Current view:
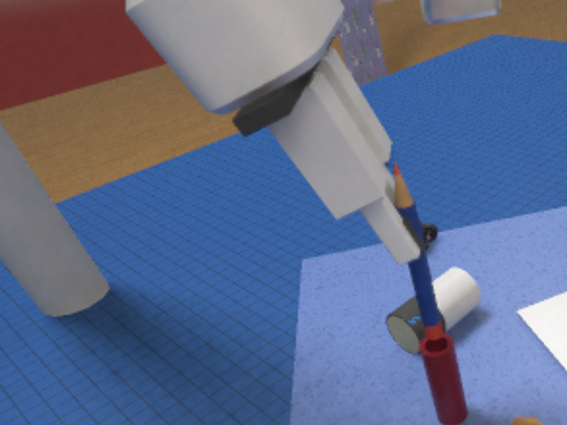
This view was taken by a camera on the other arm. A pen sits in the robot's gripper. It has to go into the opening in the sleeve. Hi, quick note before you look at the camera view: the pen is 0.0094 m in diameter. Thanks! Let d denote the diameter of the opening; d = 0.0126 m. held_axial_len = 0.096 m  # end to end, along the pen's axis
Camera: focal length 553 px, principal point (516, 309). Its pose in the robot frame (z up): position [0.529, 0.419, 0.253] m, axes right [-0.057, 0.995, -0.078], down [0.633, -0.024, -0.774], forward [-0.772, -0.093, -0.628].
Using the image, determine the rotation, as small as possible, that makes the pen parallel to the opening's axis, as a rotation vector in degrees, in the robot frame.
[0, 0, 0]
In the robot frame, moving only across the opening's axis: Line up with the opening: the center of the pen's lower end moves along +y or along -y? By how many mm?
0.2 mm -y
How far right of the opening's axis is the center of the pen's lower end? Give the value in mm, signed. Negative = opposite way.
0.2
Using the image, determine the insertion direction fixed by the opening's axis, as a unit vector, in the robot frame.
[0.00, 0.00, -1.00]
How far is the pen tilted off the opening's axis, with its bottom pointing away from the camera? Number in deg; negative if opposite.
0.3
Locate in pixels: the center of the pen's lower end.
(434, 335)
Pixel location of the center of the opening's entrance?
(436, 344)
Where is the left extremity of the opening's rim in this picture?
(424, 347)
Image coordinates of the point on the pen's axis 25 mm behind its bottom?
(426, 298)
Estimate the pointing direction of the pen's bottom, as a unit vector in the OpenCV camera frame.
[0.08, 0.77, 0.63]
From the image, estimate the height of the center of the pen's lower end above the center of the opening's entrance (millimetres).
6.7
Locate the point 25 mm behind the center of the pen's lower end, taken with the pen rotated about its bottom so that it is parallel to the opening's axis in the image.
(426, 297)
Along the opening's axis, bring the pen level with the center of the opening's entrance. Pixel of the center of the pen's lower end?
(436, 344)
